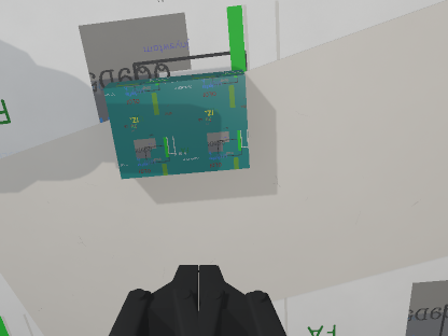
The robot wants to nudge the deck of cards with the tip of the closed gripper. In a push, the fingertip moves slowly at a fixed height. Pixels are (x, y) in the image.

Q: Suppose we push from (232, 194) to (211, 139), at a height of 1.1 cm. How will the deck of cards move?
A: It slides, and turns counterclockwise by about 15° (seen from above).
